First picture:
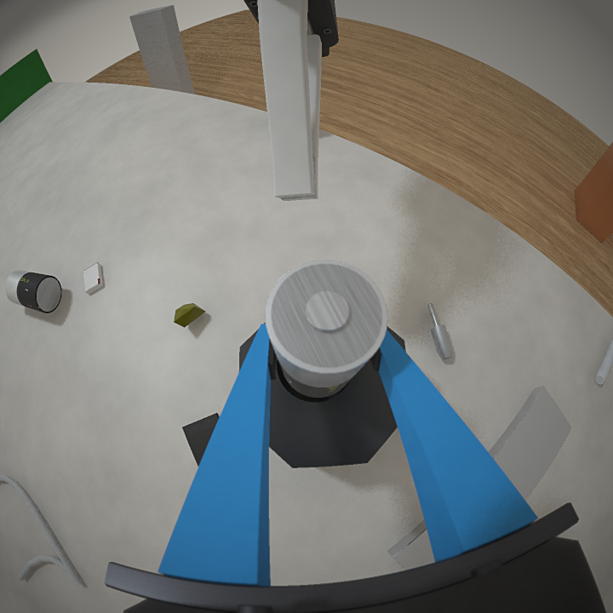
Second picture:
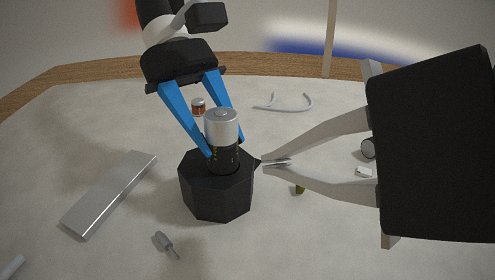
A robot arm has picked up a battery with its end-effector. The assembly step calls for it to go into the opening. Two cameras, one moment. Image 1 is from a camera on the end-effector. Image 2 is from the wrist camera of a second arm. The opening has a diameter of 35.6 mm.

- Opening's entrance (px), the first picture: (315, 364)
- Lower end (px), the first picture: (317, 362)
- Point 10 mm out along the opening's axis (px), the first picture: (315, 359)
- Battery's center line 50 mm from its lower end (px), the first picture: (324, 325)
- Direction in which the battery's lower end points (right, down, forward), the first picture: [-0.01, 0.39, 0.92]
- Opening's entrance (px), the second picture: (223, 165)
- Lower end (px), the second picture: (222, 165)
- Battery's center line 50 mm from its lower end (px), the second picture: (221, 123)
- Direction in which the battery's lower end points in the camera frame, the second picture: [-0.02, 0.84, 0.54]
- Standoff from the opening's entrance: 1 mm
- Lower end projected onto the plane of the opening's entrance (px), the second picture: (222, 165)
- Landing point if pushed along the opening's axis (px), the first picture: (317, 362)
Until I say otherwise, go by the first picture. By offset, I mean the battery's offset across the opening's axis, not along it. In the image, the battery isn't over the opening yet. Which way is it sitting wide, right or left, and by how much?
Right, 1 mm
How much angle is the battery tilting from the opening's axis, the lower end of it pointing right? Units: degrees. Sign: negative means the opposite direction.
0
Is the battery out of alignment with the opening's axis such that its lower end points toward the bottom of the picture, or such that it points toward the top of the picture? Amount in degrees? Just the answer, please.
0°
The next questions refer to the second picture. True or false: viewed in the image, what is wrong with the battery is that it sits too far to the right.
False
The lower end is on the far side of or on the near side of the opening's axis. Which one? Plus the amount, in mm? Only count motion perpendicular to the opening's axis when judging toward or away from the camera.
Near side, 1 mm
